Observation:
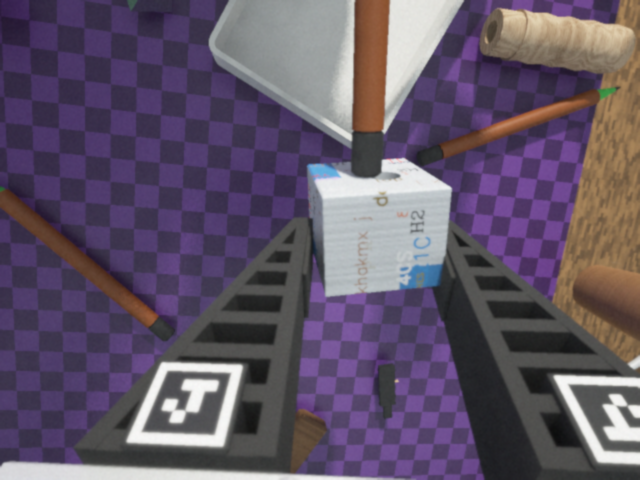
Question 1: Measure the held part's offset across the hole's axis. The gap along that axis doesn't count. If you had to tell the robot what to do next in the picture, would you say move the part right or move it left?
I'd say move it right.

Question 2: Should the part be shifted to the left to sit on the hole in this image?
No
